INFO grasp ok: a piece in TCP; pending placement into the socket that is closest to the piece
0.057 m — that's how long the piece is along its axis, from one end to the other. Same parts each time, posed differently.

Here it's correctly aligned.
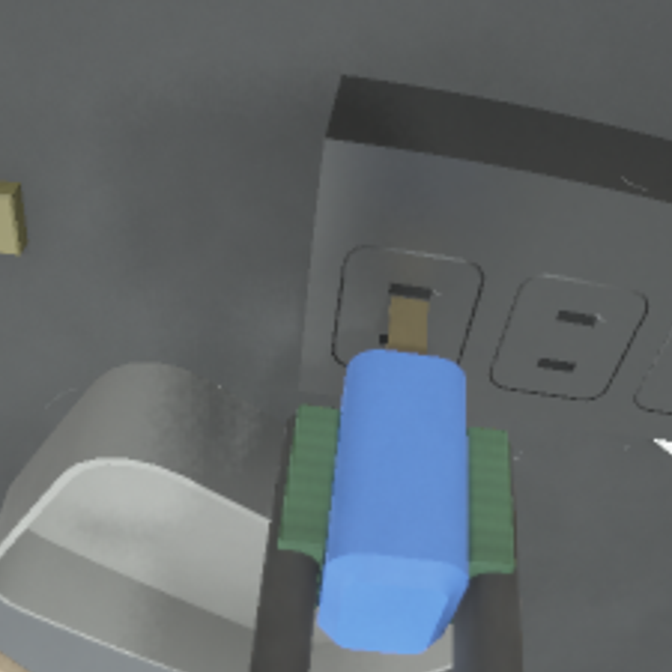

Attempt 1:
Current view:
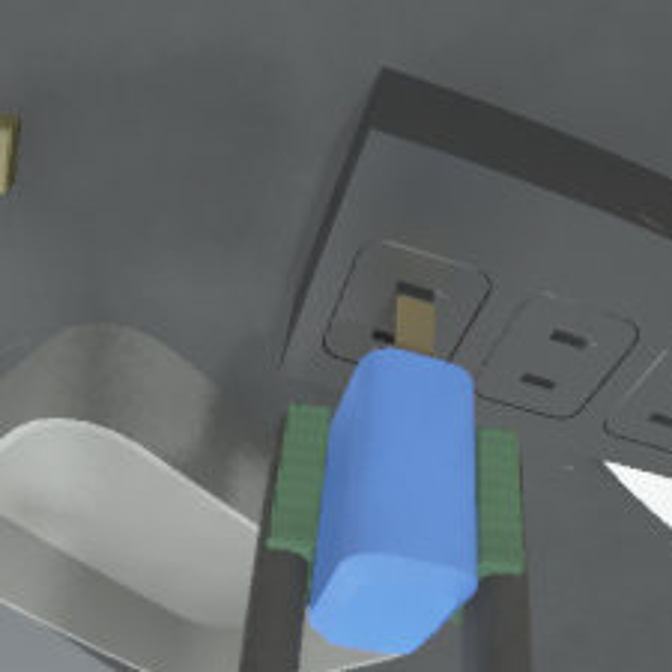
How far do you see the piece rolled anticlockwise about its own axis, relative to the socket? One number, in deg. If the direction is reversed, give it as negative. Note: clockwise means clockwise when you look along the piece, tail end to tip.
0
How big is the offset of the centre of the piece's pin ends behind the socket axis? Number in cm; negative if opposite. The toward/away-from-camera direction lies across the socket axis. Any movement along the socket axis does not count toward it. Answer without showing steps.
0.0
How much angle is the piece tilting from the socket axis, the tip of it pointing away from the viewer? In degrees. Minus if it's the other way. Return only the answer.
0
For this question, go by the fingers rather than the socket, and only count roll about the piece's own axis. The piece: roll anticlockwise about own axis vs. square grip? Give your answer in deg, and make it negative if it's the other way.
-11
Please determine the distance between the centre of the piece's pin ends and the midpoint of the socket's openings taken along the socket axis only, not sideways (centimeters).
0.3 cm

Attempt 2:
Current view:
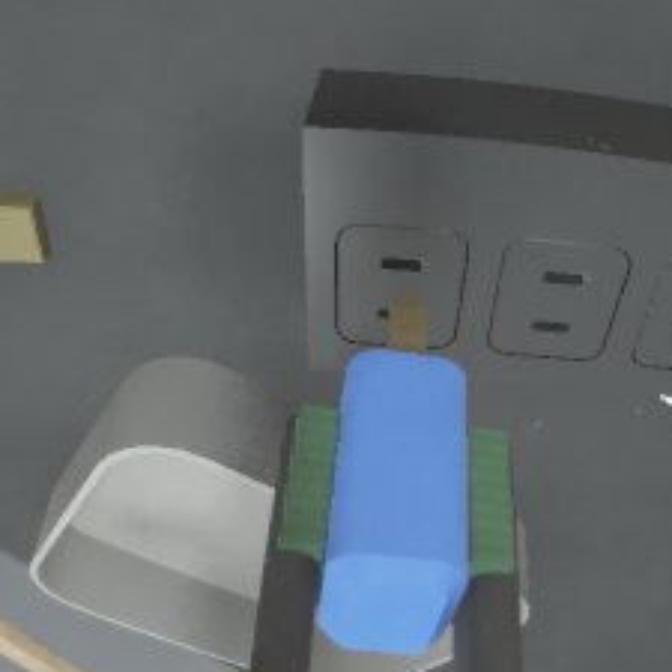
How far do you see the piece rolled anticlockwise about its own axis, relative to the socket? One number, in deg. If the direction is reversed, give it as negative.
-6
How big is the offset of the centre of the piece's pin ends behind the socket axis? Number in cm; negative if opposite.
-0.2
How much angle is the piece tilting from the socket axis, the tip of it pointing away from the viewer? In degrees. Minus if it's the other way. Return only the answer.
0
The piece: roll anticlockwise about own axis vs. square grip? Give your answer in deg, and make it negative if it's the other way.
0
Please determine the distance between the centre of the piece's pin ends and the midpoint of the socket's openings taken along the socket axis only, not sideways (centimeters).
1.2 cm

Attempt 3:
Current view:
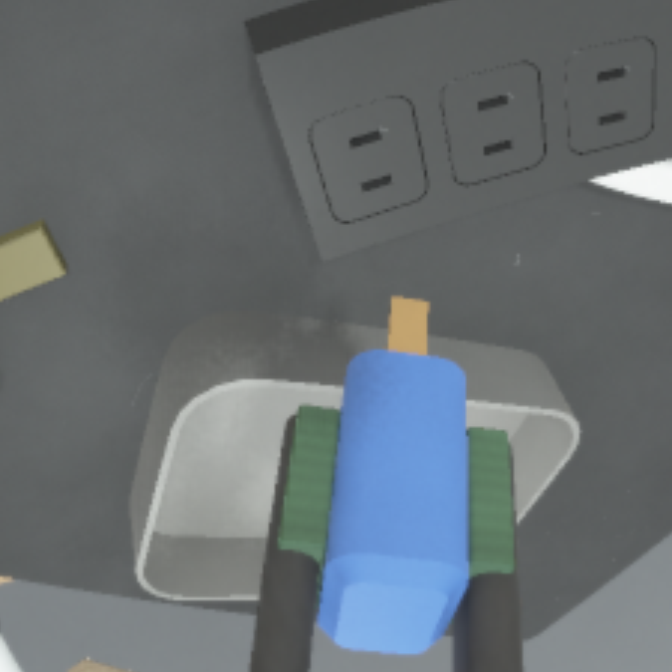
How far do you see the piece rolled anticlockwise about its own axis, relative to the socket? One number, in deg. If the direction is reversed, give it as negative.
-20
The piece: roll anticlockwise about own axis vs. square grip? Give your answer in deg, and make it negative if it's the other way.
0
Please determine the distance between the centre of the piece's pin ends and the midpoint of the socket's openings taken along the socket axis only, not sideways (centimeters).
5.6 cm

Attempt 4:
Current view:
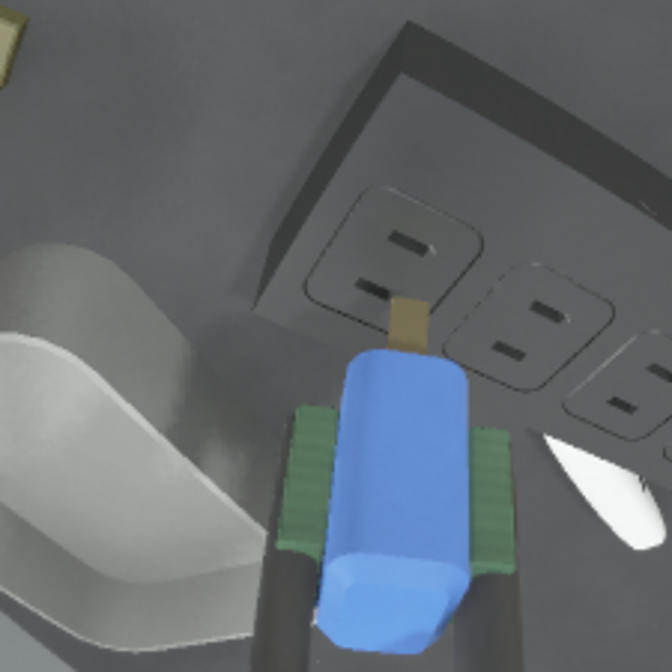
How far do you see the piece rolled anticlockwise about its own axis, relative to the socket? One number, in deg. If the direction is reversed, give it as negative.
19
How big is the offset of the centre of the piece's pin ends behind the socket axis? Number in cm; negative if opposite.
0.6
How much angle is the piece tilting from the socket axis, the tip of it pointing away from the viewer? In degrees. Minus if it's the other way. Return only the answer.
0
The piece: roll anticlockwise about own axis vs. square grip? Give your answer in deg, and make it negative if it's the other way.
-1
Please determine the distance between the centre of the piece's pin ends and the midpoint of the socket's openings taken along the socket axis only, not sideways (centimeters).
0.9 cm

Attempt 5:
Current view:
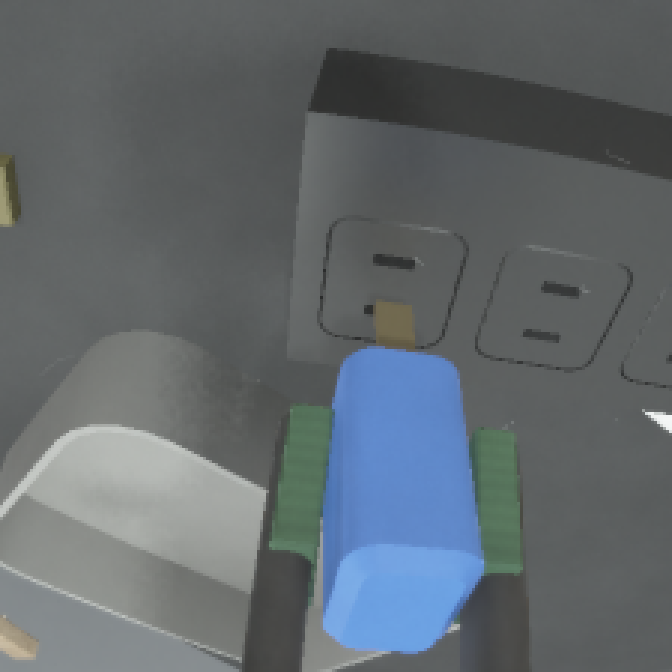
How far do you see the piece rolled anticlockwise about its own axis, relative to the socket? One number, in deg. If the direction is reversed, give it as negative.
-5
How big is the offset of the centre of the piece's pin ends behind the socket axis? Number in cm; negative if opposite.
0.4
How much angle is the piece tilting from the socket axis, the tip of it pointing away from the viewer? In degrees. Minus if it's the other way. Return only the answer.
6
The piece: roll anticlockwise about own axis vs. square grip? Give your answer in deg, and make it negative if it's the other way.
-5
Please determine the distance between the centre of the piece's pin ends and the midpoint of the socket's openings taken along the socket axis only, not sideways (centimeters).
0.7 cm

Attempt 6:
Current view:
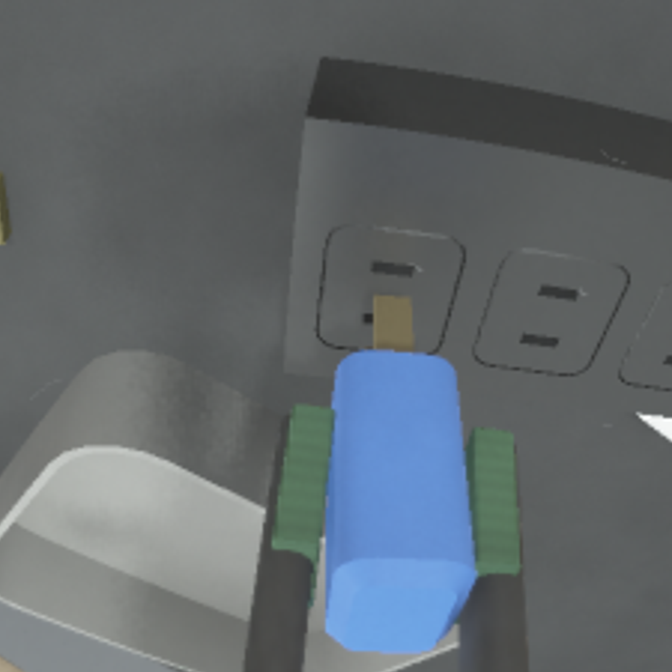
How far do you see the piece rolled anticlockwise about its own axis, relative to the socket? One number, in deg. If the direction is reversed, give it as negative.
0
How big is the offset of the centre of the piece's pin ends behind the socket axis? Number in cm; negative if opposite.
0.2
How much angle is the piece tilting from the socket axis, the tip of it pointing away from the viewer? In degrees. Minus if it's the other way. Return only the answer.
0
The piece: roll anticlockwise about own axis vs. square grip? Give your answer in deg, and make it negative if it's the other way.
0
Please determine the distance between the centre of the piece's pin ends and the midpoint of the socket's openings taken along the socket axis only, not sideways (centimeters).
0.6 cm

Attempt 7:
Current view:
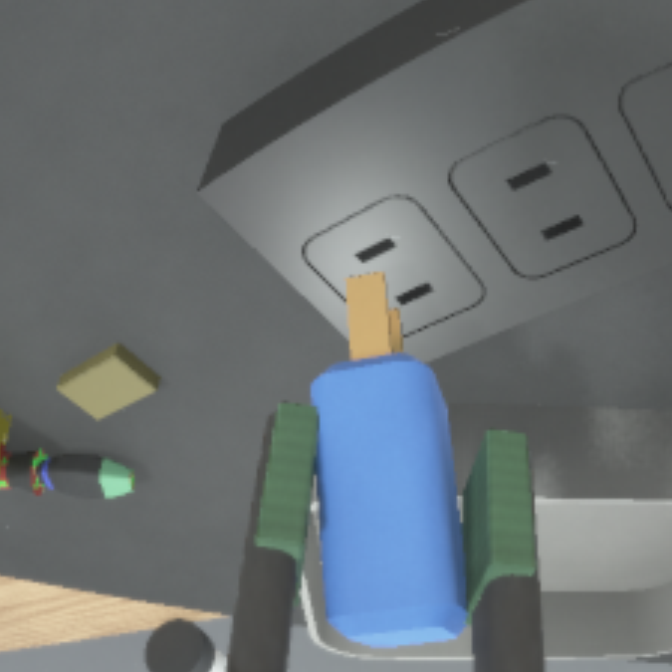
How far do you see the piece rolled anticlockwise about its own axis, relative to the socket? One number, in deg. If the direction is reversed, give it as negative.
-22
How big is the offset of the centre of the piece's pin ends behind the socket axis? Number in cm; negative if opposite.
-0.5
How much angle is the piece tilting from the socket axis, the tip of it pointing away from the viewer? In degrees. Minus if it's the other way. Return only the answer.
-16
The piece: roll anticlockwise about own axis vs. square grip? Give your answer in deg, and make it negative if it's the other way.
18
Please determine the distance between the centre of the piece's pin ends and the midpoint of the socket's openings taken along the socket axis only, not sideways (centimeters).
1.1 cm
